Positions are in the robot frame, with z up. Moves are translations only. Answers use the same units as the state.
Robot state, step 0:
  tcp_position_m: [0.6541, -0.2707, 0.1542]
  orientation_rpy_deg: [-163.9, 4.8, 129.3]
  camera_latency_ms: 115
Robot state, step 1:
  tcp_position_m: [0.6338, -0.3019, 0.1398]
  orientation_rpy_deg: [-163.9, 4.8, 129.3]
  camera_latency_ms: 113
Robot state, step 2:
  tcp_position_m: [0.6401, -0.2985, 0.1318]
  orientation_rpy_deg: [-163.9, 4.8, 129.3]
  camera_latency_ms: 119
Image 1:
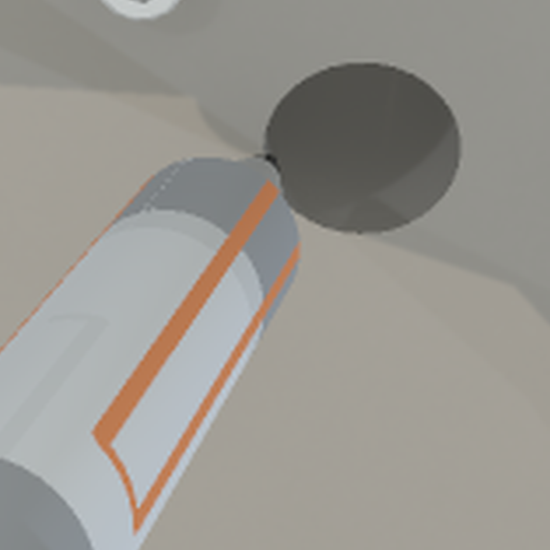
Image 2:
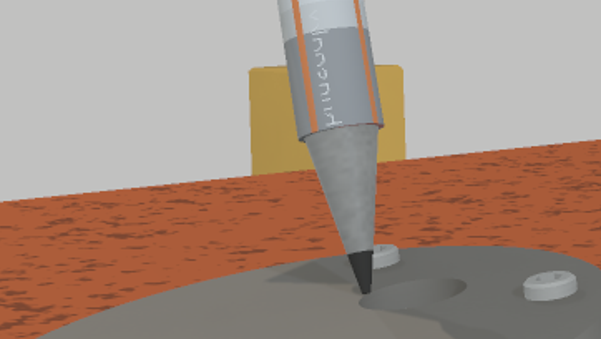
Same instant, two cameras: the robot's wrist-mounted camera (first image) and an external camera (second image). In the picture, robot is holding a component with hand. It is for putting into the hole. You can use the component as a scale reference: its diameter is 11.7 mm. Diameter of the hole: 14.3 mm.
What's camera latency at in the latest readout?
119 ms

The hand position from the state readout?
[0.6401, -0.2985, 0.1318]

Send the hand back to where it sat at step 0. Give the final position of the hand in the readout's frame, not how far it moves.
[0.6541, -0.2707, 0.1542]
